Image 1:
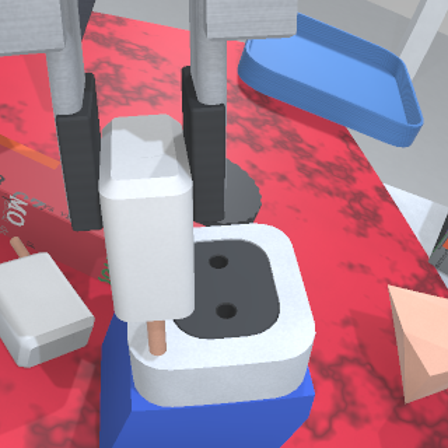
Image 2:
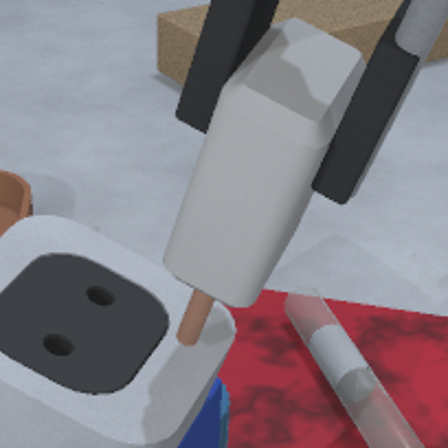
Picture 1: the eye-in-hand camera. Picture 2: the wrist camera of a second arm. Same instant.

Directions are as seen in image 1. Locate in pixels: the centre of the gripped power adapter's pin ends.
(155, 323)

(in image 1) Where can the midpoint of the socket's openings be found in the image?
(222, 285)

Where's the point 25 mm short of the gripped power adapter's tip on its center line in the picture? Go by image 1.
(150, 252)

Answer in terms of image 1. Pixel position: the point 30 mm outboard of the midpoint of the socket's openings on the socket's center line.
(225, 207)

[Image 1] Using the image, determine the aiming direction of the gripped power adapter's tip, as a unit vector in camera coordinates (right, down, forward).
[0.04, 0.88, 0.48]

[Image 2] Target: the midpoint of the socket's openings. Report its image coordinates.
(80, 319)

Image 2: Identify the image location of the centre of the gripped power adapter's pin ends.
(203, 311)

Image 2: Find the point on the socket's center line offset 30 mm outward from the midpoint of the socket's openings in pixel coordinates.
(122, 187)

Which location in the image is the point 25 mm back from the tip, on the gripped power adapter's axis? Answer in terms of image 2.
(244, 213)

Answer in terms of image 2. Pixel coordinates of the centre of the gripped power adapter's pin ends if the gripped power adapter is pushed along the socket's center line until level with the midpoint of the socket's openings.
(196, 326)

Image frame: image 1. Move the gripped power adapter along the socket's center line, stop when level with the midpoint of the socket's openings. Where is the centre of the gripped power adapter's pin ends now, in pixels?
(156, 332)

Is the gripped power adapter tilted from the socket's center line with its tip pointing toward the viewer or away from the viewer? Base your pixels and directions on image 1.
Toward

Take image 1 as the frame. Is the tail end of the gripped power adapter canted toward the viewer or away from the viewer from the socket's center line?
Away

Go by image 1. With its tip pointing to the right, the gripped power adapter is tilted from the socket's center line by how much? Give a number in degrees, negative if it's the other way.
0.4

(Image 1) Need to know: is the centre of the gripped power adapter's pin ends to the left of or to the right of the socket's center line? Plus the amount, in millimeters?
Left, 18.3 mm

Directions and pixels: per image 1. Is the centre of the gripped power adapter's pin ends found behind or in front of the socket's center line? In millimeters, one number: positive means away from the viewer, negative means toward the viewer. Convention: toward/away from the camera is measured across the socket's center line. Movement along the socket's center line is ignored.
-16.8

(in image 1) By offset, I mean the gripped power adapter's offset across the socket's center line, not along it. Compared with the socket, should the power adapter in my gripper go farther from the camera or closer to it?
It should go farther from the camera.

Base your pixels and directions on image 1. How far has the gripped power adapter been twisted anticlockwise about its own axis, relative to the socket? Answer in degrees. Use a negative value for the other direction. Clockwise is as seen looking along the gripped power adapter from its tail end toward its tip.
1.2

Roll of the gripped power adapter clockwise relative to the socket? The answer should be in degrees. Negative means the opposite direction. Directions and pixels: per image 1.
-1.2
